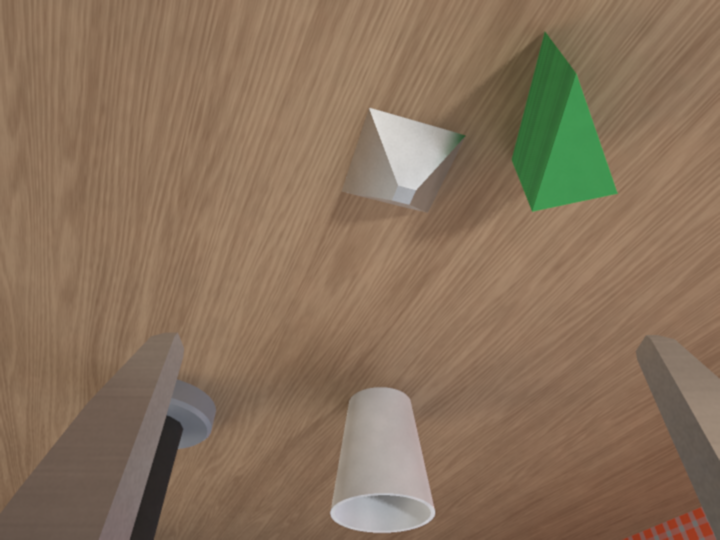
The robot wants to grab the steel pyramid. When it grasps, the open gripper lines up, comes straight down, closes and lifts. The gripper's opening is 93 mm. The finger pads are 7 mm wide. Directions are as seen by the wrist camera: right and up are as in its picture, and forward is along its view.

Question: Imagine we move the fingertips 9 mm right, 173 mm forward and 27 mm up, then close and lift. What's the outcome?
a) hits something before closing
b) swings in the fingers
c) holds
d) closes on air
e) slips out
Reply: d
